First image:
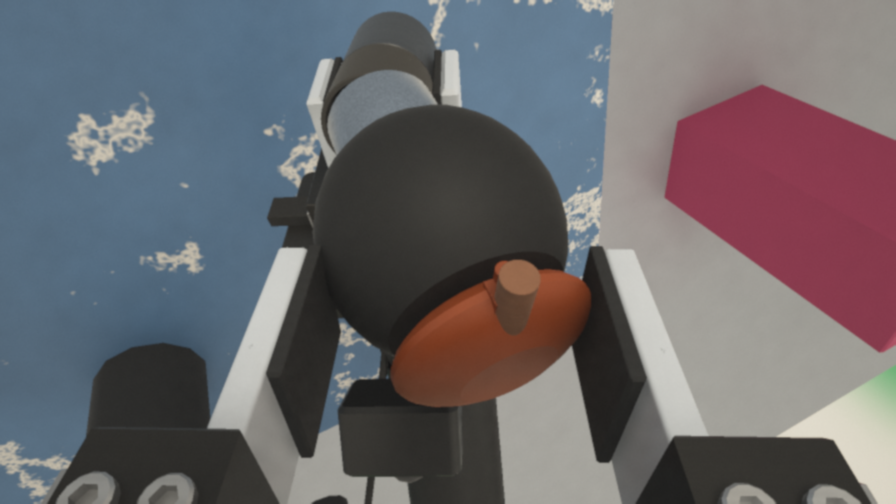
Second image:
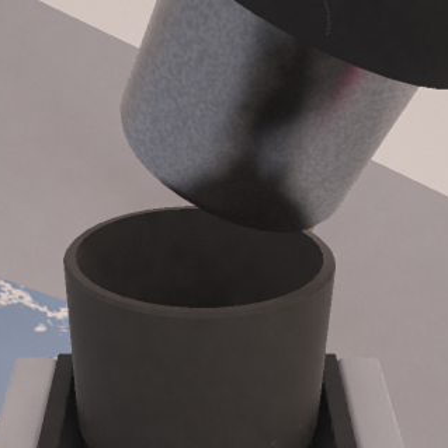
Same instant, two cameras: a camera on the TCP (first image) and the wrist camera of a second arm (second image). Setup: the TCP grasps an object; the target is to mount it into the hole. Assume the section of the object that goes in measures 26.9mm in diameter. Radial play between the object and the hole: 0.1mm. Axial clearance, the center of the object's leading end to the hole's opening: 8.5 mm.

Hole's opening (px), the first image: (376, 127)
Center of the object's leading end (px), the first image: (380, 116)
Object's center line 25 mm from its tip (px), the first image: (415, 186)
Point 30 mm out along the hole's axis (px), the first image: (359, 191)
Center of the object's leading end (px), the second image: (229, 155)
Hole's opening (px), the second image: (199, 250)
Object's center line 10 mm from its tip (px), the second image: (269, 77)
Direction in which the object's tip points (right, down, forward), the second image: [-0.38, 0.65, 0.66]
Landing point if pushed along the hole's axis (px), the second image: (227, 227)
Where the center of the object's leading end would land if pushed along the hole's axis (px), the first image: (384, 101)
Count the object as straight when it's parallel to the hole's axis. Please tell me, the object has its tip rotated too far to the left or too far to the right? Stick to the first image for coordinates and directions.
Too far to the left.
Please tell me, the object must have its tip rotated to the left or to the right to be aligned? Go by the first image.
To the right.
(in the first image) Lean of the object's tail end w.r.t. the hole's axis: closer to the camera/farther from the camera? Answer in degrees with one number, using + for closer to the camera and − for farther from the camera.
-5.5
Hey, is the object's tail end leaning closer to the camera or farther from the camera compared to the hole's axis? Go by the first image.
Farther
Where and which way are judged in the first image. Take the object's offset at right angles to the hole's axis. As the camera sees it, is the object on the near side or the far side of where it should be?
the near side
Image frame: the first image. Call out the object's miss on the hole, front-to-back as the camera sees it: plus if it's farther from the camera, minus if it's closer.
-7.9 mm
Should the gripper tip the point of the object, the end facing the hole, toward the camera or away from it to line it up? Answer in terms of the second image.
Toward the camera
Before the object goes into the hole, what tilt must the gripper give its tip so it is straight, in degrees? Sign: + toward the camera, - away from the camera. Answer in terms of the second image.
+14.6°
